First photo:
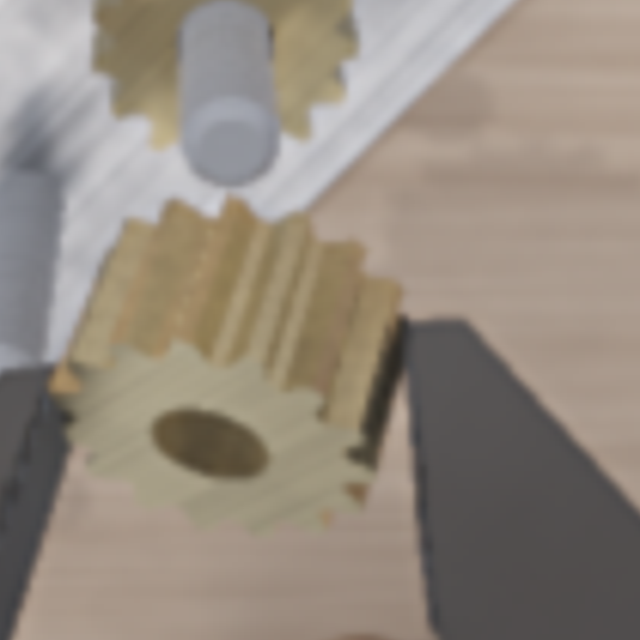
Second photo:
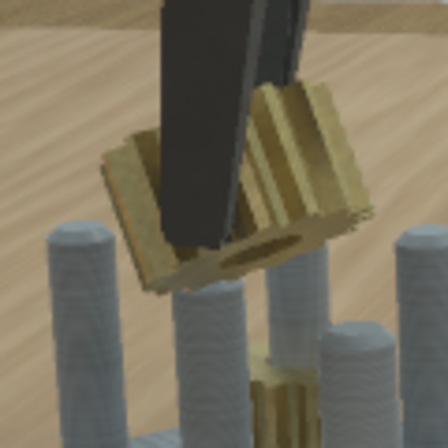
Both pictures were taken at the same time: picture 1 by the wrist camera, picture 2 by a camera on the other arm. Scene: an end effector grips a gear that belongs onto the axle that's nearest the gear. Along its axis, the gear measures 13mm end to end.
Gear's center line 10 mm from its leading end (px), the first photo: (221, 408)
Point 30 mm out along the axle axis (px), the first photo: (242, 352)
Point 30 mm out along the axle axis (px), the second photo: (342, 25)
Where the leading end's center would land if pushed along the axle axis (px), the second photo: (264, 330)
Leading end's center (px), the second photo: (260, 251)
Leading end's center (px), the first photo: (257, 299)
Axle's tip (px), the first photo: (231, 150)
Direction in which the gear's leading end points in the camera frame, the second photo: [0.35, 0.93, -0.09]
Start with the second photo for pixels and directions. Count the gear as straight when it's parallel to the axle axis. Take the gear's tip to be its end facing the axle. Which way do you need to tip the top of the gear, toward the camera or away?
toward
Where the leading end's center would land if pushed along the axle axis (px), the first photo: (254, 250)
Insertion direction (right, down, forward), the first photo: [-0.08, -0.39, 0.92]
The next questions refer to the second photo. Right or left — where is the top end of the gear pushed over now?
It is pushed over to the left.
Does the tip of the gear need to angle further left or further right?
Further left
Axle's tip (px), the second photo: (355, 327)
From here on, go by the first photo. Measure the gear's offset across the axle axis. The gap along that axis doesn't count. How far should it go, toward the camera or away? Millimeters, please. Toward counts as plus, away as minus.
+8.8 mm
